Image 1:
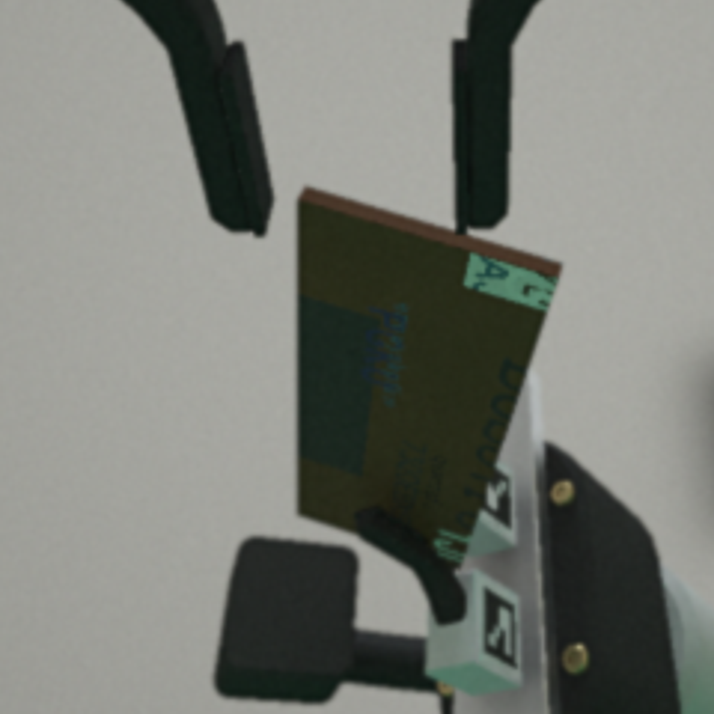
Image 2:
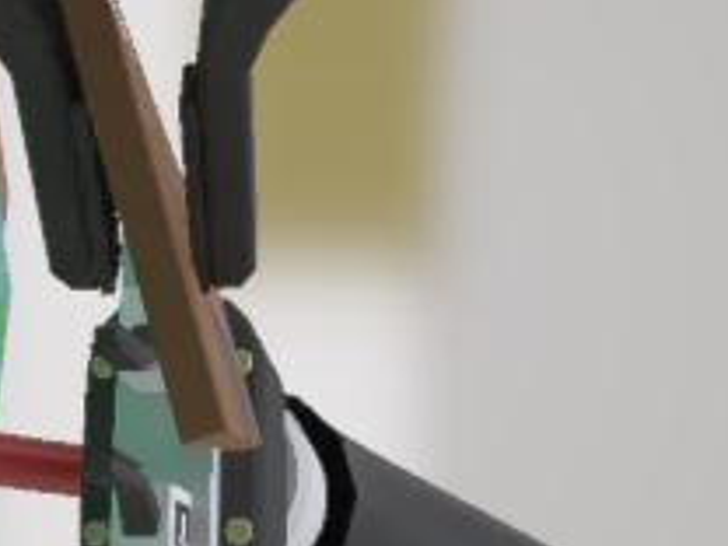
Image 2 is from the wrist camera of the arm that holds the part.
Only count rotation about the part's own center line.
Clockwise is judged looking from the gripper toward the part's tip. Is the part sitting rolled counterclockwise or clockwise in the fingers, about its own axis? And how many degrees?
counterclockwise, 15.6°

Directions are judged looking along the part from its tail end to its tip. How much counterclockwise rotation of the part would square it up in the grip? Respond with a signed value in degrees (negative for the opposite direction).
-15.6

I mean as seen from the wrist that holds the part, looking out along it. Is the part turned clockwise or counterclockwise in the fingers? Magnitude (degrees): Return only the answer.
counterclockwise, 15.6°
